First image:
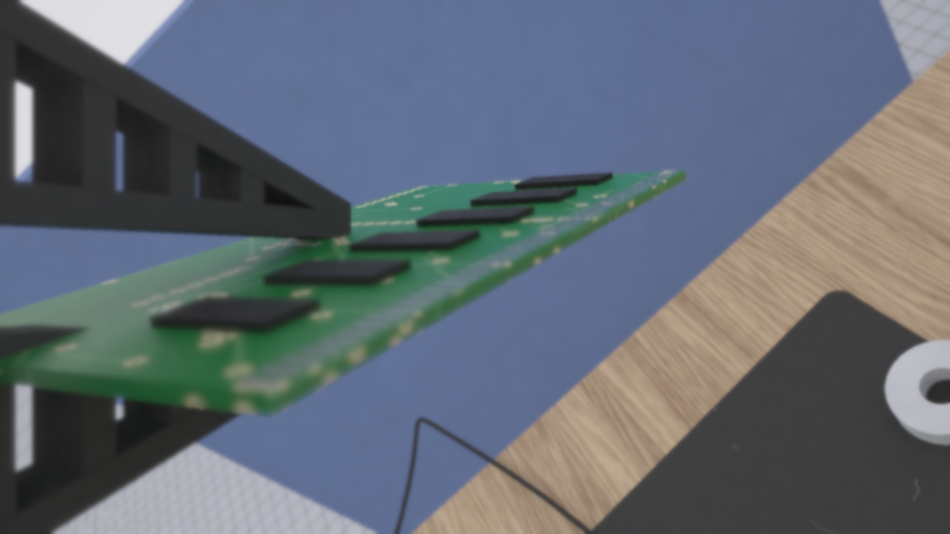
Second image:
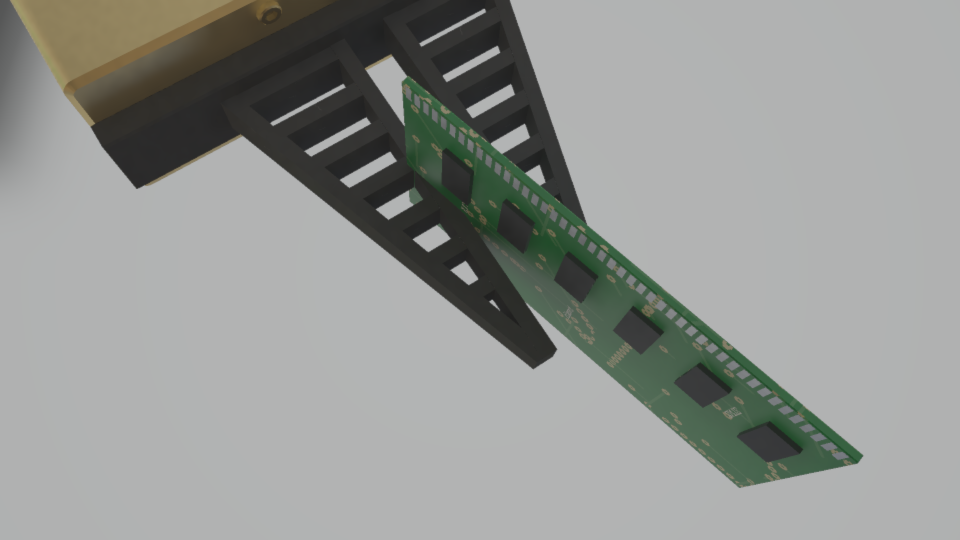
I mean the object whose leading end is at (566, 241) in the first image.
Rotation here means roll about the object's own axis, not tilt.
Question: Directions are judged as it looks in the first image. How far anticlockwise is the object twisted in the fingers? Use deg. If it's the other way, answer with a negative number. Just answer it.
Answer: 15
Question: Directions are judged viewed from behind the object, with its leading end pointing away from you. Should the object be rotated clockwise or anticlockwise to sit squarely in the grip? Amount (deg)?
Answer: 15° anticlockwise
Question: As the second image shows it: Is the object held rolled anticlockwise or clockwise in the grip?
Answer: Anticlockwise
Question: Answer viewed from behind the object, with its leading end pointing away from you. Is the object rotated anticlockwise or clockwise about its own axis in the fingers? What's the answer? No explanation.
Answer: Clockwise
